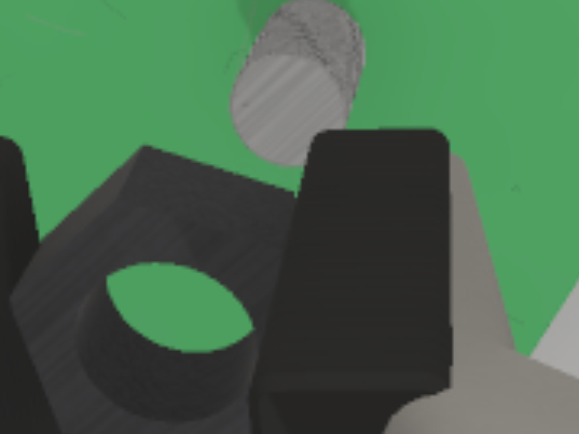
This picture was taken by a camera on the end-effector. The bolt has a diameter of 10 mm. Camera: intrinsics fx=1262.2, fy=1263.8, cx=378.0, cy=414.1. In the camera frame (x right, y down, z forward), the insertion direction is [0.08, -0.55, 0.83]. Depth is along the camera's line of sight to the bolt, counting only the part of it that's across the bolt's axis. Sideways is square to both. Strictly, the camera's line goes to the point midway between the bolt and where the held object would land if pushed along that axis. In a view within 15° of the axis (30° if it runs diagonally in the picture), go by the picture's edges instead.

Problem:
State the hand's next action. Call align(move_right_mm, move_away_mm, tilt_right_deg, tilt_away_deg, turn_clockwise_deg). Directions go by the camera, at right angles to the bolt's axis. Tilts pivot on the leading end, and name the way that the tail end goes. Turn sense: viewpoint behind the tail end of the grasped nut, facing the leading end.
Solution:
align(1.8, -1.9, -3, 2, 0)
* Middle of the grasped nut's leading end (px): [188, 279]
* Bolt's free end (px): [287, 112]
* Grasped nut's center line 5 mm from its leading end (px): [176, 317]
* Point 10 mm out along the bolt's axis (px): [269, 159]
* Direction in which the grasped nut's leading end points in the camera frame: [0.03, -0.54, 0.84]

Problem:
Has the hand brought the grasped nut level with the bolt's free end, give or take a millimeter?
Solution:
No
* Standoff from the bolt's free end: 27.9 mm
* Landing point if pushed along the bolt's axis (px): [258, 122]
